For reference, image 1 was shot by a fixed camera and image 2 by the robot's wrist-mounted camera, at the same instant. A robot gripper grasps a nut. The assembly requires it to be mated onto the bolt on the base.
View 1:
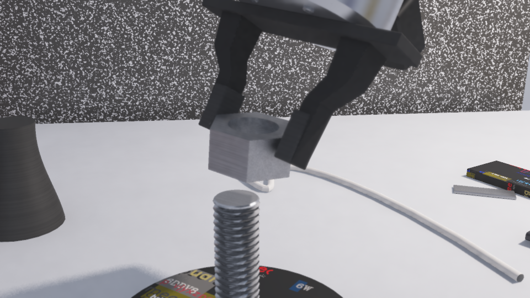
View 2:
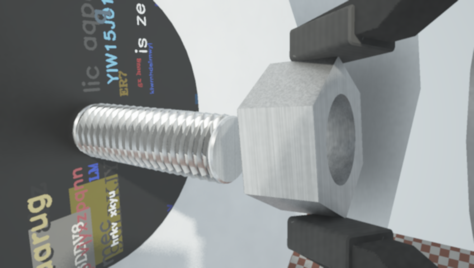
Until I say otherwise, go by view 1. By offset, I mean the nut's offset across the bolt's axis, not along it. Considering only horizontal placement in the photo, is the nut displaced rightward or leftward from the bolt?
It's displaced rightward.
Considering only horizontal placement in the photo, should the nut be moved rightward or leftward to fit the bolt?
It should be moved leftward.
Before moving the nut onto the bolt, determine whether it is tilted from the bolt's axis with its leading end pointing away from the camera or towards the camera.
away
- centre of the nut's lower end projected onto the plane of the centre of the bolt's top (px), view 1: (250, 198)
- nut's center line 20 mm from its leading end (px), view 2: (340, 139)
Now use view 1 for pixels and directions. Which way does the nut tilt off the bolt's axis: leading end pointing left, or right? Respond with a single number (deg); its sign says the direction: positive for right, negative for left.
-4
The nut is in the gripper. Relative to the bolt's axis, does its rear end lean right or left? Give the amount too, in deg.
right, 4°
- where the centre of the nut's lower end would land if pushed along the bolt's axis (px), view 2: (226, 133)
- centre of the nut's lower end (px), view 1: (250, 164)
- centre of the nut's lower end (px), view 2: (274, 138)
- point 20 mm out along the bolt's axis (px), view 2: (286, 157)
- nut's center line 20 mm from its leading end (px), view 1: (253, 126)
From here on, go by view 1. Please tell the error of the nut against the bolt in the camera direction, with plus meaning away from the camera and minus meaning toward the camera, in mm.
-1.0 mm
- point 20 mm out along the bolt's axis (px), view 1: (236, 159)
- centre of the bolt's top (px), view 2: (232, 150)
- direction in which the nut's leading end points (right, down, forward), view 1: [-0.08, 0.93, 0.35]
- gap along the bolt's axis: 17.6 mm
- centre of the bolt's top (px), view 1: (236, 197)
